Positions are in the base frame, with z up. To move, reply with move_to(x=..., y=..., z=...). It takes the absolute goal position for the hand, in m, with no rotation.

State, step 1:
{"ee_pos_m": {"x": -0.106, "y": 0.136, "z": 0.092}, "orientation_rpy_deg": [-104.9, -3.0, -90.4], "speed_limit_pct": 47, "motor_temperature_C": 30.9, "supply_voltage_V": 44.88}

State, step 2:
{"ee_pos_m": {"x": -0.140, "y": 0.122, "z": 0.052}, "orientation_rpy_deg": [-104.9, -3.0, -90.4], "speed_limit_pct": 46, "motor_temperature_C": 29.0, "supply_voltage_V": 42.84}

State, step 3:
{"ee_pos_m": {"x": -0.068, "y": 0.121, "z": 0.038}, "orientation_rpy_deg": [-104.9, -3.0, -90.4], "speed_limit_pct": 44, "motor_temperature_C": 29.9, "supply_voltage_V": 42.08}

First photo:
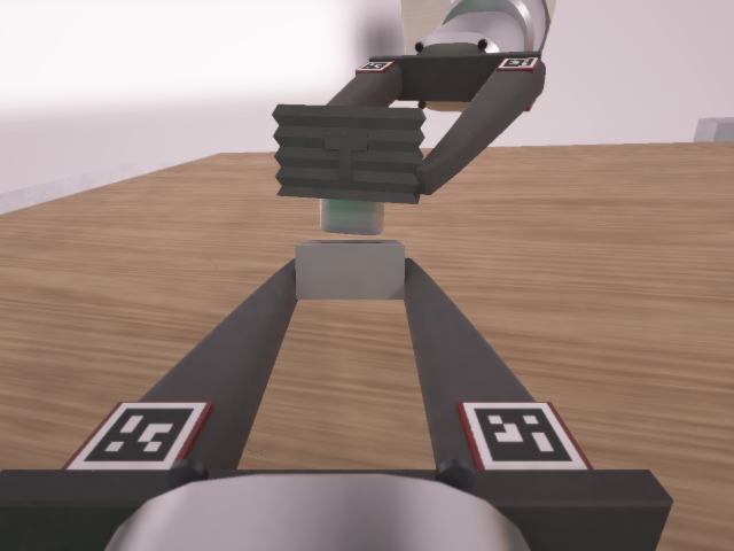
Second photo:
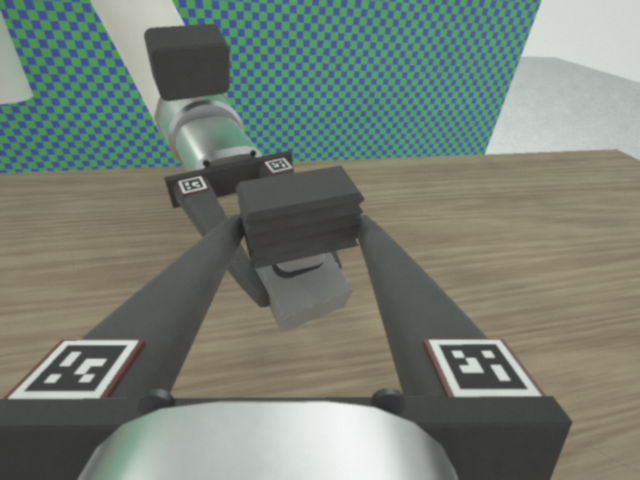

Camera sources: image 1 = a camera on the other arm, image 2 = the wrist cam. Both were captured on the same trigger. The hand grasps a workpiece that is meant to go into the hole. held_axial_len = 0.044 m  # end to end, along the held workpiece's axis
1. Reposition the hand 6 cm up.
move_to(x=-0.068, y=0.121, z=0.098)
